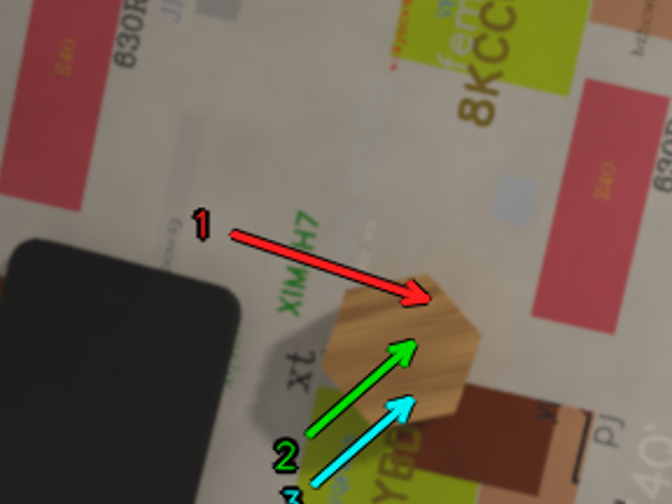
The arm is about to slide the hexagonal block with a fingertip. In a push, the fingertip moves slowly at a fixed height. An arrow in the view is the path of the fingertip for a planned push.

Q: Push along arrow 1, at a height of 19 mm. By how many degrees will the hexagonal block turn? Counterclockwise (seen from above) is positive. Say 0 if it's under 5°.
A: -39
